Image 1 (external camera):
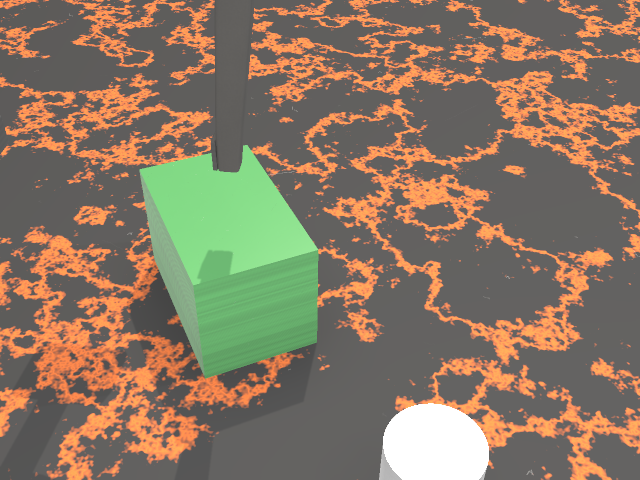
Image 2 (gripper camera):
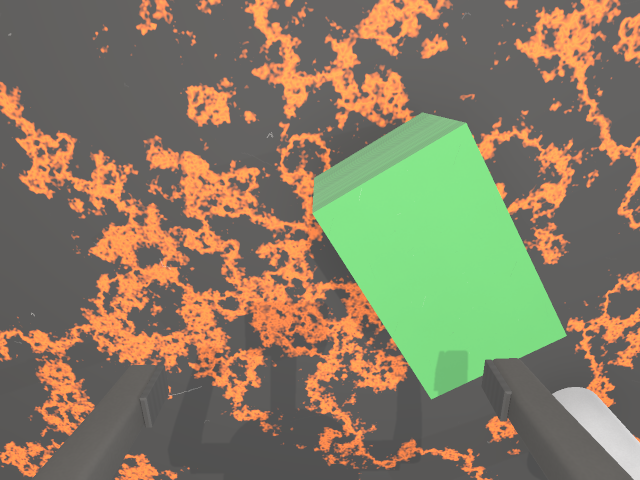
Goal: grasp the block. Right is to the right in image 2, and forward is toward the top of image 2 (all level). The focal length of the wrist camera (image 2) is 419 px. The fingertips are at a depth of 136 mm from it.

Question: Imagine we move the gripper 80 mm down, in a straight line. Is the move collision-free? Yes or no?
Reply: No
